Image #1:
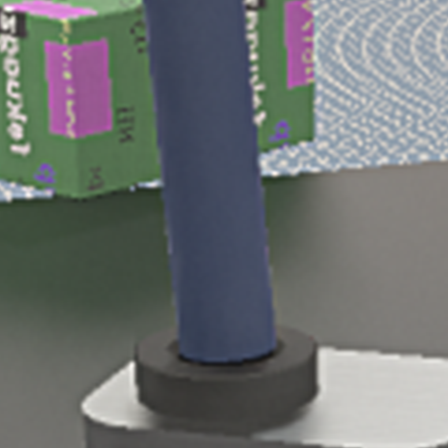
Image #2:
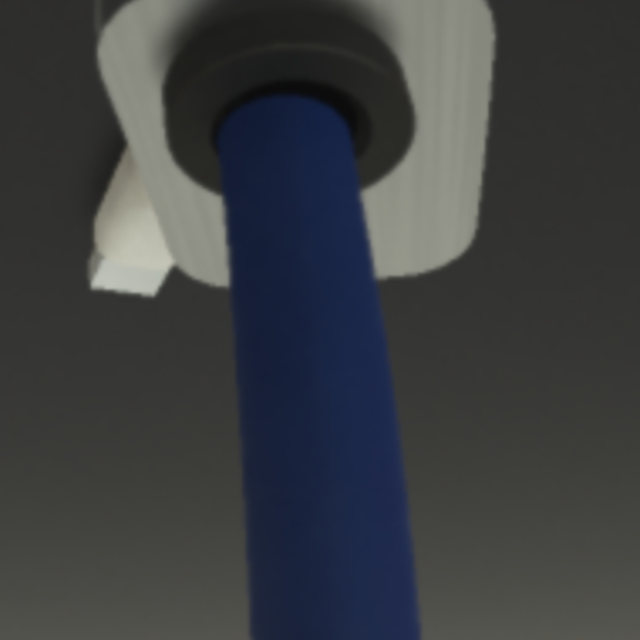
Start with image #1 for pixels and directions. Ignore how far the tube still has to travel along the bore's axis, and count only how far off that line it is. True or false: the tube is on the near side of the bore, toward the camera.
True

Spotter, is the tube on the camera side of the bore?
Yes

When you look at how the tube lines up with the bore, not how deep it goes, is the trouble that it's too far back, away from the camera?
No

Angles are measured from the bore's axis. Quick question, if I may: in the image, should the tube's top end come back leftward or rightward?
It should come back 3° rightward.

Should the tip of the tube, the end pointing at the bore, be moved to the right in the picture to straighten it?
No

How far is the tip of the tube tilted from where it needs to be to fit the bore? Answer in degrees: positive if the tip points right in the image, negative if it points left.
+3°
